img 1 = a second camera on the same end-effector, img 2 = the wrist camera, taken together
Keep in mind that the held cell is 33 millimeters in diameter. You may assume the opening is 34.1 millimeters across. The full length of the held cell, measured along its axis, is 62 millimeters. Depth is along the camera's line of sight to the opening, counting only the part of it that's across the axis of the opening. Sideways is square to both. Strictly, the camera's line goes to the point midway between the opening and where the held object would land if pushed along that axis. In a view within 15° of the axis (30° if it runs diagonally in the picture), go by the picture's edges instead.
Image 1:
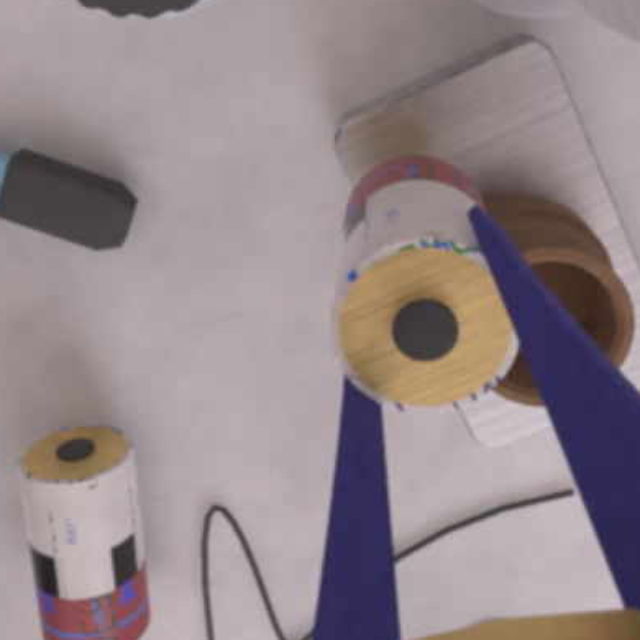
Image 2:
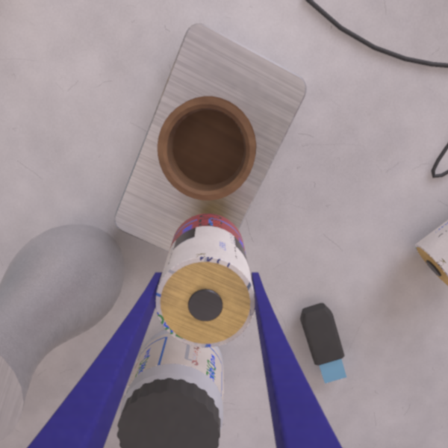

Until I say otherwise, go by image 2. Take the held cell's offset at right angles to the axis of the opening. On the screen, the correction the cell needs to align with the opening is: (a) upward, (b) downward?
(a) upward
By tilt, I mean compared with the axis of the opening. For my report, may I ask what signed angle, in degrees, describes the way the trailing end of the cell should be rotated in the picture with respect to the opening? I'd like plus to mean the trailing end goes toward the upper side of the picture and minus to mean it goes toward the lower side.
+2.1°
